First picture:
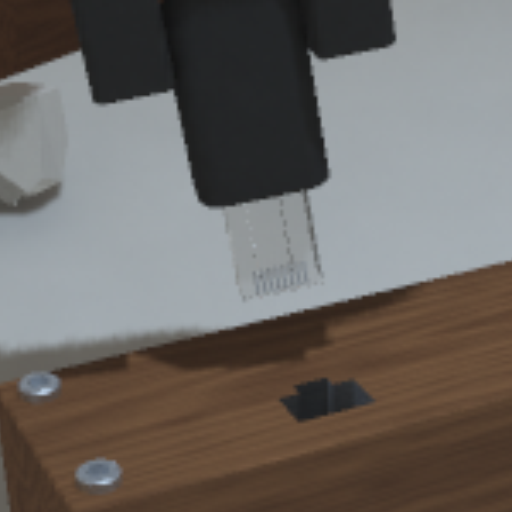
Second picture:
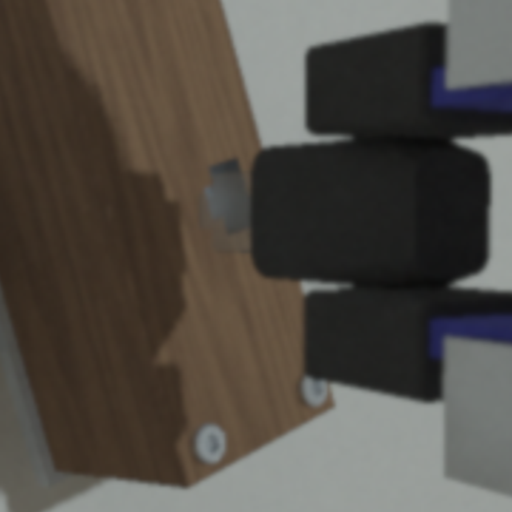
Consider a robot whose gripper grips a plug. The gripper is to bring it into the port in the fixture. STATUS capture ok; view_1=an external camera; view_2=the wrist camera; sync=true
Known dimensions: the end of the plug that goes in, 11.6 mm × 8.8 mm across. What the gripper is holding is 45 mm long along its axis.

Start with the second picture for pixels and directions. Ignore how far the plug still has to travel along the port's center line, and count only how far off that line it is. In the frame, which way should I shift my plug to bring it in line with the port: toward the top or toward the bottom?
top
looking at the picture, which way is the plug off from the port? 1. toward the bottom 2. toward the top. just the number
1
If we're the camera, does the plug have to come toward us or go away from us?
away from us
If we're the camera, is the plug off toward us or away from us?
toward us
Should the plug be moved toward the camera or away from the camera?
away from the camera
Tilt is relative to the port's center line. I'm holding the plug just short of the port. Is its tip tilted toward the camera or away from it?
Away from the camera.
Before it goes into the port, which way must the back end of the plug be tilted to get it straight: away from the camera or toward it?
The back end must be tilted 9° away from the camera.
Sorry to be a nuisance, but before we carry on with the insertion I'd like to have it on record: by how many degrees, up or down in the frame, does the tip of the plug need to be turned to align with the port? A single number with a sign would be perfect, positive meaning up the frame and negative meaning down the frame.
-6°
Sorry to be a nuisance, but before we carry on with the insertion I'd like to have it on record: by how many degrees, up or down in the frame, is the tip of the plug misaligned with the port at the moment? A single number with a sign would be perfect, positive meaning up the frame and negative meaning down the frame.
+6°
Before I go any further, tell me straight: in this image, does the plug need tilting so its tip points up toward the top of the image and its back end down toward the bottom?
No
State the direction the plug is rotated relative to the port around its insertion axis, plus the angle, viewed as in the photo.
clockwise, 16°
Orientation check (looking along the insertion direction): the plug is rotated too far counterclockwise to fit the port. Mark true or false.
False
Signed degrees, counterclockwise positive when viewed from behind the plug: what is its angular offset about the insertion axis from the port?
-16
